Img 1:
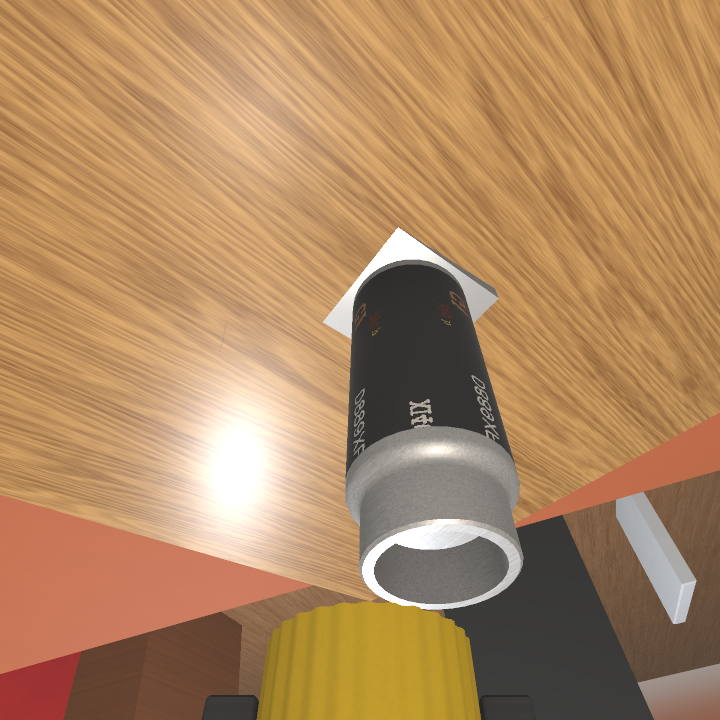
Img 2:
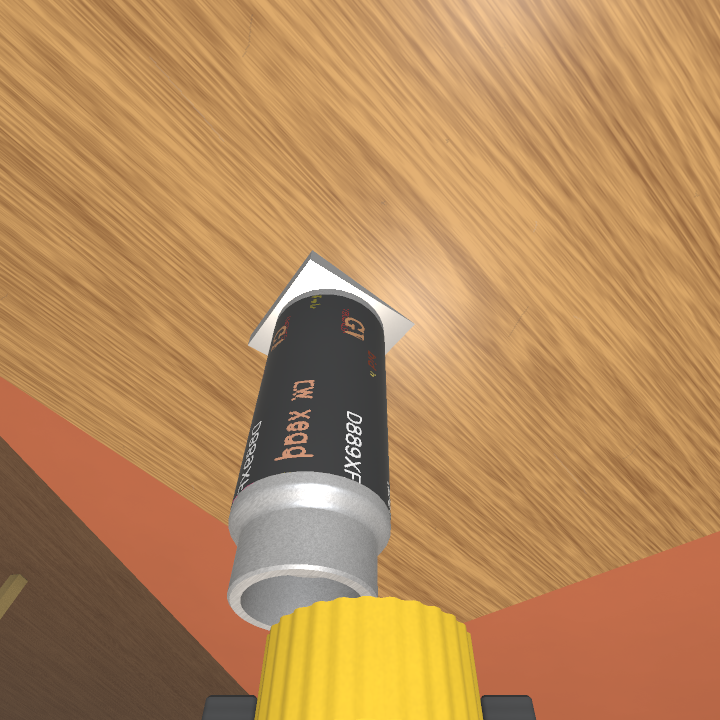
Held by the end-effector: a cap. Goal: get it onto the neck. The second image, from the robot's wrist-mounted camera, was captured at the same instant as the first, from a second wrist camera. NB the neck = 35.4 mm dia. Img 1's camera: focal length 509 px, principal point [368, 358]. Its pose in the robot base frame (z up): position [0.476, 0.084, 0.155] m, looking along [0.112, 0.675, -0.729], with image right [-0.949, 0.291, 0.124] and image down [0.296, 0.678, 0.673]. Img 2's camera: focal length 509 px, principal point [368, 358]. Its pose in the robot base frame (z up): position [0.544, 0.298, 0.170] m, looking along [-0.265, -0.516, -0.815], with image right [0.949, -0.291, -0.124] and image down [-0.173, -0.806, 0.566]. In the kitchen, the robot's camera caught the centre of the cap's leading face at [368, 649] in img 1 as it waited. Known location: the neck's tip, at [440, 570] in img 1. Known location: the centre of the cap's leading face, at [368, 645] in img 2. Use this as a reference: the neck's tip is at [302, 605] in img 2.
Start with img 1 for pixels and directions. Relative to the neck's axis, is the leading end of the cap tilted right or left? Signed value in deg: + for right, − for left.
+0.2
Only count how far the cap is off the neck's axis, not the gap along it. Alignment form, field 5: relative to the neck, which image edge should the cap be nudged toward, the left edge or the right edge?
Right edge
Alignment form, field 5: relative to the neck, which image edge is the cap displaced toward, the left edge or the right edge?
Left edge
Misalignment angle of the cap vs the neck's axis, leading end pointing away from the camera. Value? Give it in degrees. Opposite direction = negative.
-1.1
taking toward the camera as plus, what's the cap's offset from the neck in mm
-8 mm
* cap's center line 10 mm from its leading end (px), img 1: [368, 705]
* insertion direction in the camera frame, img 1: [0.00, -0.61, 0.79]
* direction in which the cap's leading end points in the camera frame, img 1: [0.00, -0.63, 0.78]
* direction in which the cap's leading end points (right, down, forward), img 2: [0.00, -0.63, 0.78]
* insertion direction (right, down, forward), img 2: [0.00, -0.64, 0.77]
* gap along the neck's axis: 12 mm
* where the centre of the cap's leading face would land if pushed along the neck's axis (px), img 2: [368, 586]
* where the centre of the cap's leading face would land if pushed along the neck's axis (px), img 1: [368, 592]
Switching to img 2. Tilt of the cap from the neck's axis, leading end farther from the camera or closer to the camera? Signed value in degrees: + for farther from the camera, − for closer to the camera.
+1.1
